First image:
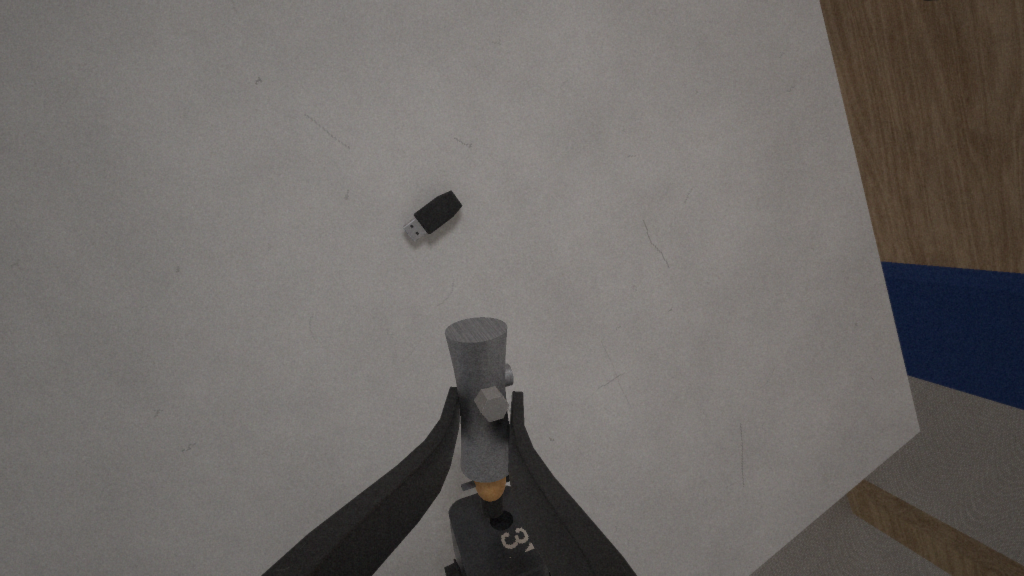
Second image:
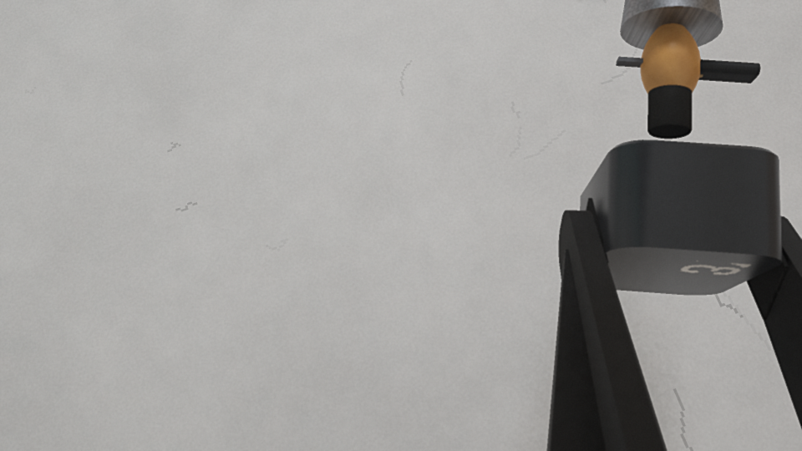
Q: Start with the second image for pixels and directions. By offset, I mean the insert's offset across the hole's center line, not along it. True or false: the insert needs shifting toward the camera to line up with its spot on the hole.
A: False
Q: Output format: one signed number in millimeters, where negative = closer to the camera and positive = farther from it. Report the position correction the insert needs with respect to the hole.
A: 3.0
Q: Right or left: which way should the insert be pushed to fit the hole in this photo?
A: It should be pushed to the right.
